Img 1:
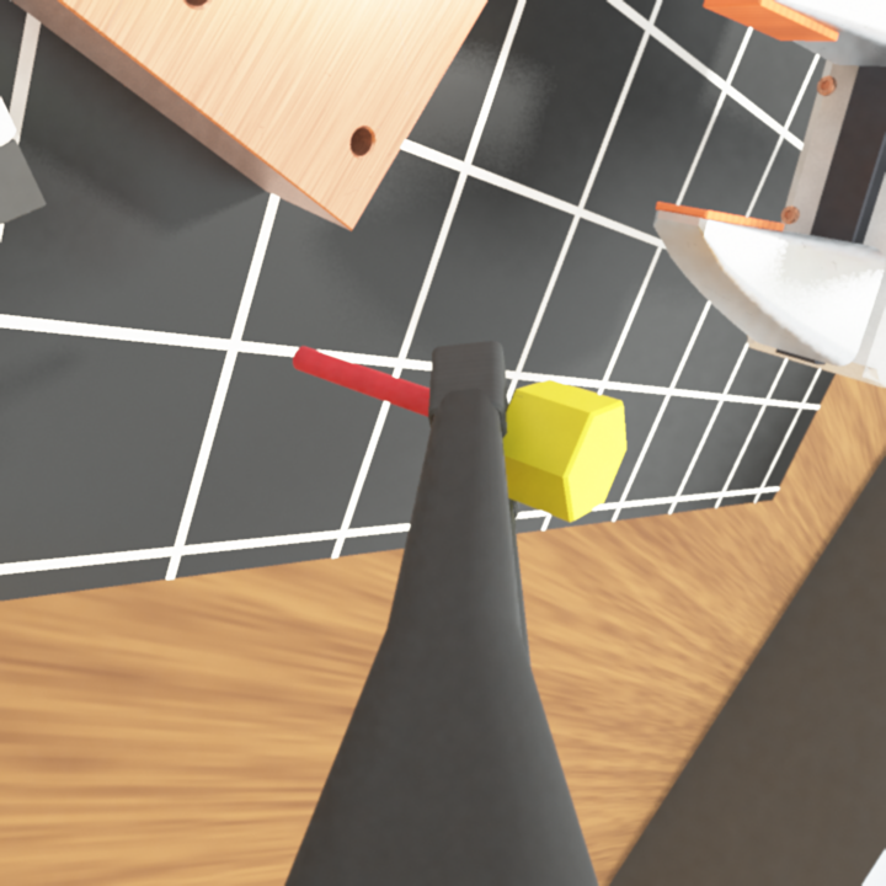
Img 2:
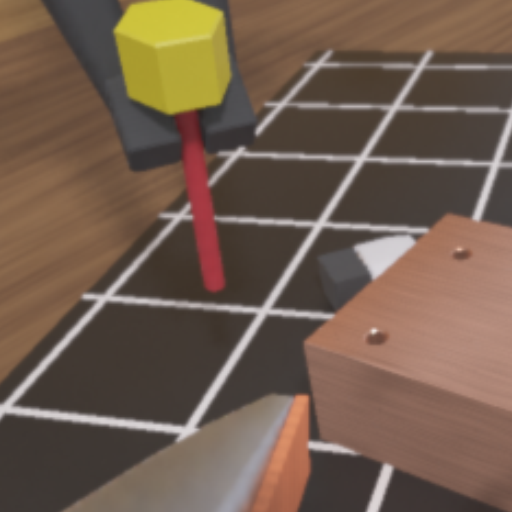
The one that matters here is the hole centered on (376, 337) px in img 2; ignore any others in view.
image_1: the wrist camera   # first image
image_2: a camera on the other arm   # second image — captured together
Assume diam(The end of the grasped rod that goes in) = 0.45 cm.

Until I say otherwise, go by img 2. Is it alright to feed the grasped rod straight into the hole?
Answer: No. Swing the grasped rod's tail end 4° left and 10° away from the camera, pivoting on its tip. Move the grasped rod 33.8 mm right and 22.0 mm towards the camera. Then slide it straight in.
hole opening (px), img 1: [362, 142]
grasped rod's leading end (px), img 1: [300, 357]
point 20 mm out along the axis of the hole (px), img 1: [436, 169]
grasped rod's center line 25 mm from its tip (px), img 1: [403, 393]
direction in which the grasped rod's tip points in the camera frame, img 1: [-0.79, -0.30, 0.53]
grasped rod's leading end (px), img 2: [214, 285]
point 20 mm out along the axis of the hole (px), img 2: [367, 259]
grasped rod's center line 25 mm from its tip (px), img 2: [199, 195]
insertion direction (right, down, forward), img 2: [0.06, 0.78, 0.62]
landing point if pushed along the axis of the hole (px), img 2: [221, 310]
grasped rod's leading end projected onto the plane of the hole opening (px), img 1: [279, 344]
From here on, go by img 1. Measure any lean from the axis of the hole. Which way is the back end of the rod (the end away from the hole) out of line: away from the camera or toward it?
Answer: Away from the camera
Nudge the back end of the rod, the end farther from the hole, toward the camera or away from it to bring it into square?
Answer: Toward the camera
